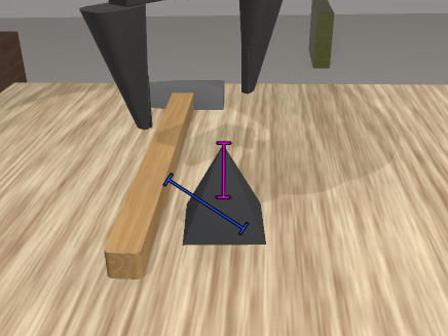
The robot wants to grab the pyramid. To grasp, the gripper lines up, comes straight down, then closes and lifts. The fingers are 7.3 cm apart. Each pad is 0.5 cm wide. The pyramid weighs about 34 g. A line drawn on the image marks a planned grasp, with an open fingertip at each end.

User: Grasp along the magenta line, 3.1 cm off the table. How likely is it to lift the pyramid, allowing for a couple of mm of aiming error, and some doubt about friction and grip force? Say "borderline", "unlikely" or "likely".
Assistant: likely
